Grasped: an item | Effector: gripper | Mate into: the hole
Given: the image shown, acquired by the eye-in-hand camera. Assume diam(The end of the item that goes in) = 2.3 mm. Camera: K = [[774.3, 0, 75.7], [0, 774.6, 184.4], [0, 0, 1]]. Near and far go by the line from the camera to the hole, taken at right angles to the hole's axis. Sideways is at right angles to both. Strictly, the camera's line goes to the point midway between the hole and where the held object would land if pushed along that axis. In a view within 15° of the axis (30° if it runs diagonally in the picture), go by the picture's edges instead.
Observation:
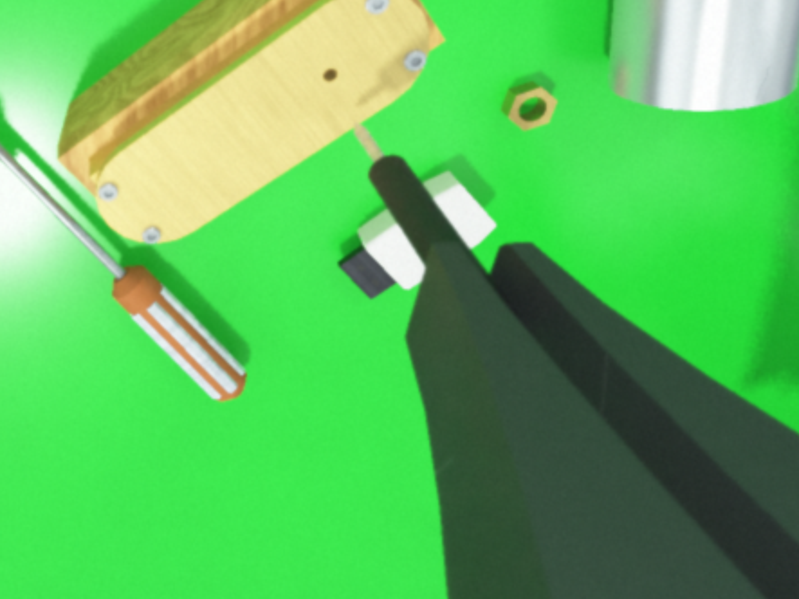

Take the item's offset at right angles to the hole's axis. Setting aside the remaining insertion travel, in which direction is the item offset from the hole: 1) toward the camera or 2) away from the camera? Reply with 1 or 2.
2

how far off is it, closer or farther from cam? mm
farther, 9.4 mm

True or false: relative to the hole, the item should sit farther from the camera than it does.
False
